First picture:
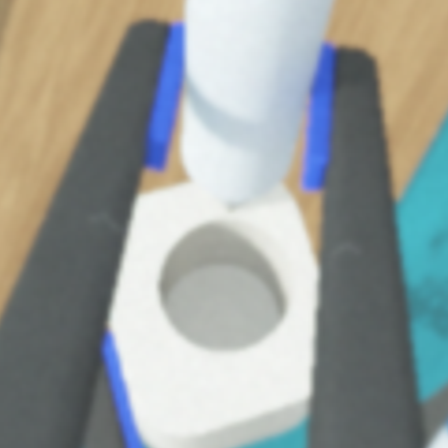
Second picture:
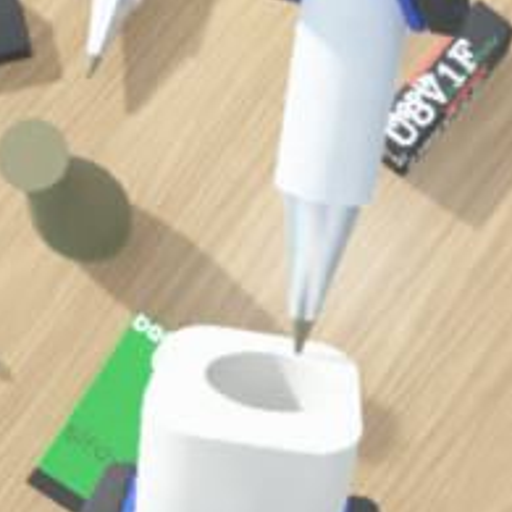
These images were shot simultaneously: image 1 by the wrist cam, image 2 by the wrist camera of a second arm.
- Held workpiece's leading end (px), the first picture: x=230, y=208
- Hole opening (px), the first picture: x=226, y=284
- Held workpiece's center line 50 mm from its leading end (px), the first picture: x=248, y=76
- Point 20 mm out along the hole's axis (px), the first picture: x=232, y=246
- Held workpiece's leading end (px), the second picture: x=297, y=352
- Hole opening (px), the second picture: x=270, y=380
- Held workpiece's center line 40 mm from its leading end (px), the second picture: x=342, y=89
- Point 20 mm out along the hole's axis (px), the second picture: x=290, y=251
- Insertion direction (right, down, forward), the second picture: [-0.17, 0.85, 0.50]
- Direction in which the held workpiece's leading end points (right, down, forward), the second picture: [-0.17, 0.85, 0.50]
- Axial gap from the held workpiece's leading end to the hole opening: 0 mm
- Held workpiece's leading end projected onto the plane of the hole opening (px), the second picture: x=297, y=353
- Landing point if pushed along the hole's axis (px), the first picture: x=229, y=208
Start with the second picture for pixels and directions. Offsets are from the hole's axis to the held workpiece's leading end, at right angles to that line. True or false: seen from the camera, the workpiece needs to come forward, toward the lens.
True
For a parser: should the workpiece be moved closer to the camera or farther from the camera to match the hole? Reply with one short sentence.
It should be moved closer to the camera.
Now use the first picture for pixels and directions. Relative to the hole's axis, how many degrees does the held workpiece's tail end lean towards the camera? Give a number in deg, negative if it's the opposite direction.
0
